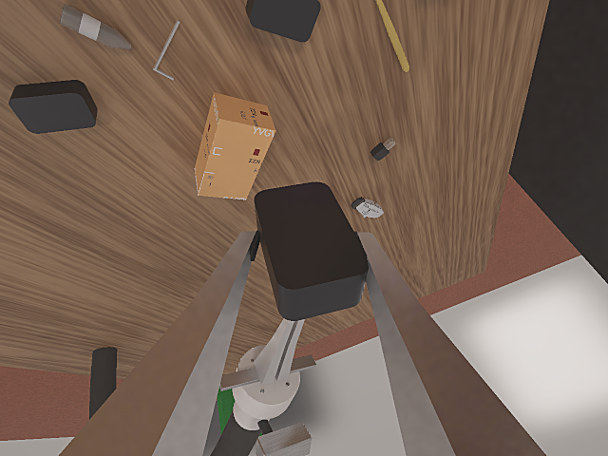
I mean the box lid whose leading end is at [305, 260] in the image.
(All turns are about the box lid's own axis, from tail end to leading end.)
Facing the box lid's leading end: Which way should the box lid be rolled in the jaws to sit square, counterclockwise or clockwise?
Counterclockwise
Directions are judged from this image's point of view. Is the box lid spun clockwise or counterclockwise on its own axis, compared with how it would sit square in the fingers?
Counterclockwise
